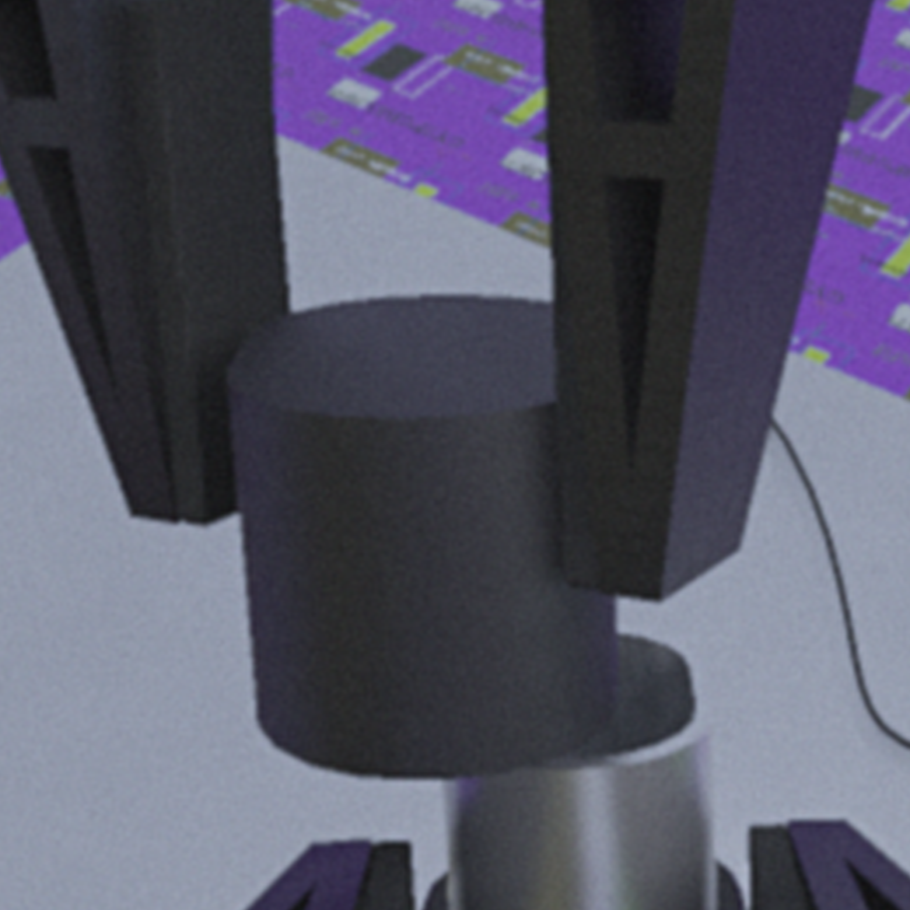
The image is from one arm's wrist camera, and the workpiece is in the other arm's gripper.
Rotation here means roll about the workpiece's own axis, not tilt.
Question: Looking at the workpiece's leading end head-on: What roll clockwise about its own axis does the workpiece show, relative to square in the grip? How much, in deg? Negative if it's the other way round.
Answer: 30
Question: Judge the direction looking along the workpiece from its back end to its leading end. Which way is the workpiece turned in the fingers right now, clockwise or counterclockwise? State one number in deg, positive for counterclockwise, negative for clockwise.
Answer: 30
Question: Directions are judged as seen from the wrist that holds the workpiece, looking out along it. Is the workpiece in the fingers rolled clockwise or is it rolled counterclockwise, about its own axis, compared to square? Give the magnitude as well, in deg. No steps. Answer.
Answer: Counterclockwise, 30°
